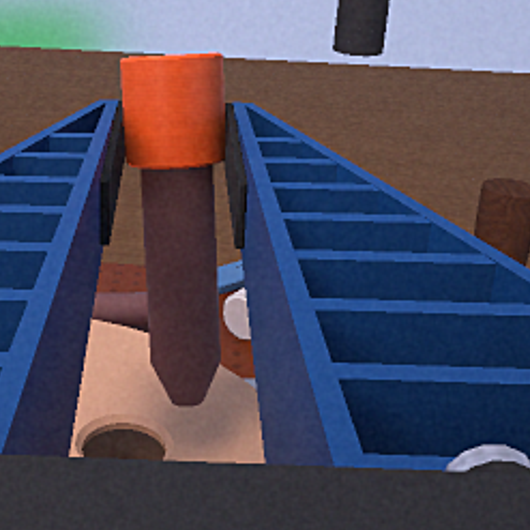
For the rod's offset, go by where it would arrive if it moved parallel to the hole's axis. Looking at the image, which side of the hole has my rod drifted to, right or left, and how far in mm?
Right, 11.3 mm
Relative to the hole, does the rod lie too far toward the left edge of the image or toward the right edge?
It lies too far toward the right edge.
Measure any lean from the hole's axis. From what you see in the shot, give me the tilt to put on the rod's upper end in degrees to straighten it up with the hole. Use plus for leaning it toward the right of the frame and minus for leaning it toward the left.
5°
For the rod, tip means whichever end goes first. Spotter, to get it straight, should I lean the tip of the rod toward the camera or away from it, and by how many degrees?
Away from the camera, 11°
